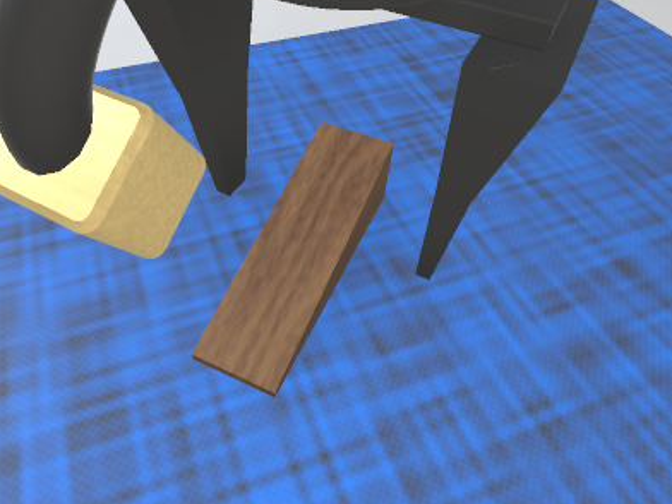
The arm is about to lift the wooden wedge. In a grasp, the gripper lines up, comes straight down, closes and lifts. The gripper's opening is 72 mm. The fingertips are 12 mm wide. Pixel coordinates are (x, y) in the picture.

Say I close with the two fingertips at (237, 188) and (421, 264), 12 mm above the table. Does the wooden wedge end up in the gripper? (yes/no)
yes
